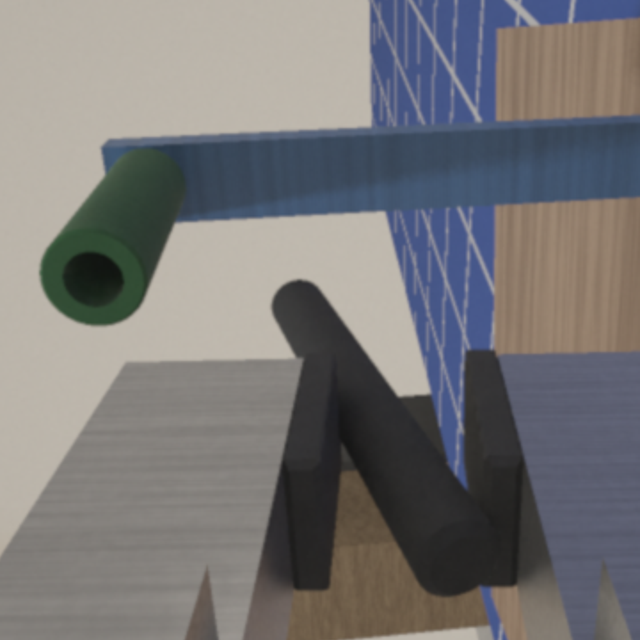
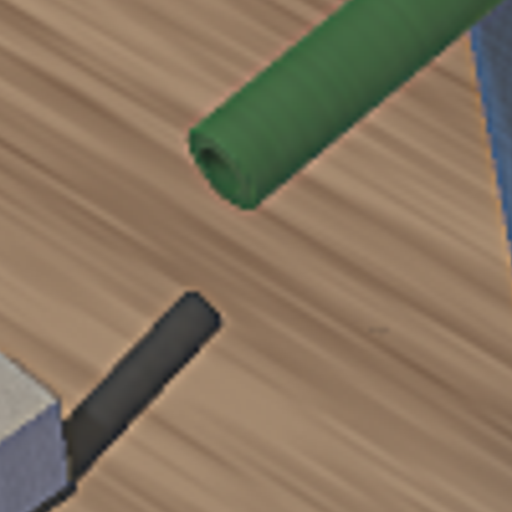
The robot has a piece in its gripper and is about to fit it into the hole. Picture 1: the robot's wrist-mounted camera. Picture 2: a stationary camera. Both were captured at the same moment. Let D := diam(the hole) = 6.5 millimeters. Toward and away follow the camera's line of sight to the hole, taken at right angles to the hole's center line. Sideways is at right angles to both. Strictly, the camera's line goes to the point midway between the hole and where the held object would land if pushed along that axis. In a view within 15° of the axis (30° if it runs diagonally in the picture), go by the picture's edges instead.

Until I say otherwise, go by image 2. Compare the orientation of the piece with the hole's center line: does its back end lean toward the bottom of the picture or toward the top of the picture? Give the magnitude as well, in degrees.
down, 7°

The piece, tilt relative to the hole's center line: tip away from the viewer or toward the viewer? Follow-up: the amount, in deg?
toward, 10°

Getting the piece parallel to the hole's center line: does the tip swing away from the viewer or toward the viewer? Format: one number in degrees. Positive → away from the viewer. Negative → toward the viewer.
10

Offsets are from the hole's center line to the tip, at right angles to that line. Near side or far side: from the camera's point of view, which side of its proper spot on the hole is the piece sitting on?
Far side

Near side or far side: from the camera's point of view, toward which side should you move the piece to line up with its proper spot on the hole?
Near side

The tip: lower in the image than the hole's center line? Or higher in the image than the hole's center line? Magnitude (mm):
lower, 10.6 mm

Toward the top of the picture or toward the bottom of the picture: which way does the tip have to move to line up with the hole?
up
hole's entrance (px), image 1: (93, 279)
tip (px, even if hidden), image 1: (296, 302)
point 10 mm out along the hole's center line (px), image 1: (73, 314)
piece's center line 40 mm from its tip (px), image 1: (427, 508)
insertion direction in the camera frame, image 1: [-0.11, -0.43, 0.90]
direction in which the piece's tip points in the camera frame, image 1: [-0.32, -0.40, 0.86]
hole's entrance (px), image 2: (220, 171)
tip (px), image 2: (207, 304)
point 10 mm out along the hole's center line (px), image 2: (153, 225)
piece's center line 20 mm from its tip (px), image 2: (86, 434)
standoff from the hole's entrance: 4.2 mm
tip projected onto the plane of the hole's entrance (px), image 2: (235, 281)
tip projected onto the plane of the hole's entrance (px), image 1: (296, 288)

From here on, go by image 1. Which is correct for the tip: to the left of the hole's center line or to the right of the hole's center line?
right
